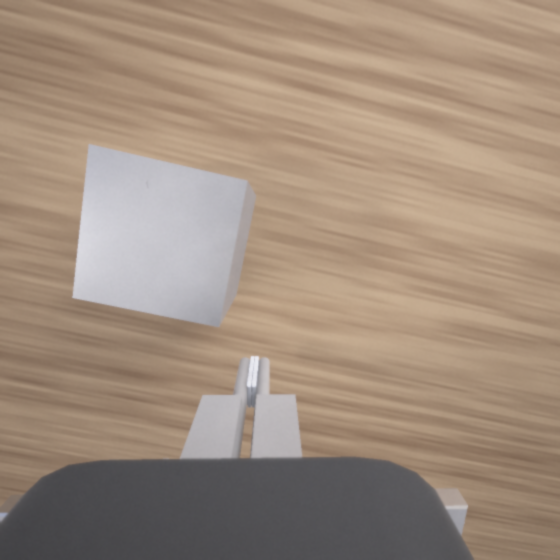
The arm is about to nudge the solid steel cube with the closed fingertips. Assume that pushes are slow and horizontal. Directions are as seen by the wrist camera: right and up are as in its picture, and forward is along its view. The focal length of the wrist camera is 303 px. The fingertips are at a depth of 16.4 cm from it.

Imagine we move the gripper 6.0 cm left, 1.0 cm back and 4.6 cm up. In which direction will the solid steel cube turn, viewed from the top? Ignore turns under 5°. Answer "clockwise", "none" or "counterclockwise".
clockwise

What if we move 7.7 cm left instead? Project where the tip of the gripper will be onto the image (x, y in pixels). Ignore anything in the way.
(112, 365)
